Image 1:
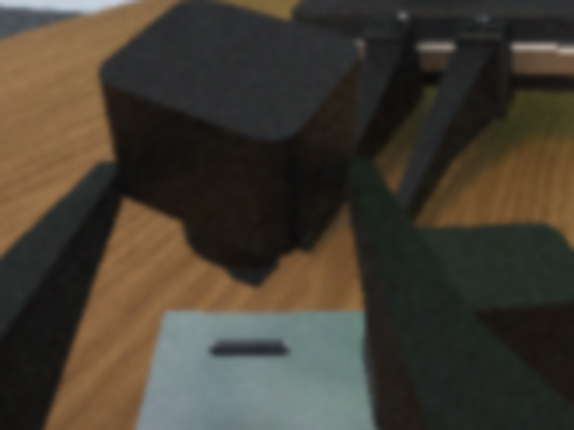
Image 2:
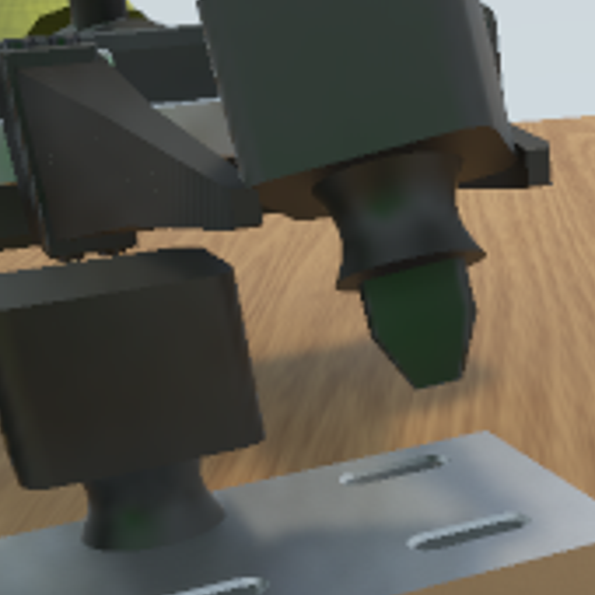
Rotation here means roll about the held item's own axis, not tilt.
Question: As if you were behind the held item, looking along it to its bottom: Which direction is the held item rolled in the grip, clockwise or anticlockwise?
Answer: clockwise

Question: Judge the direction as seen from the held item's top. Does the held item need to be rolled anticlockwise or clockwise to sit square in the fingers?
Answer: anticlockwise
